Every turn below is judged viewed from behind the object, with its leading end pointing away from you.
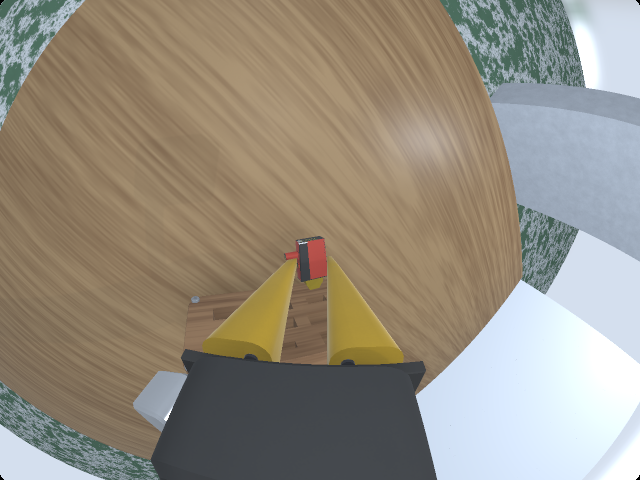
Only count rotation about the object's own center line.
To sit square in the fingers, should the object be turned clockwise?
yes
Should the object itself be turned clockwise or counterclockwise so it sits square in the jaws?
clockwise
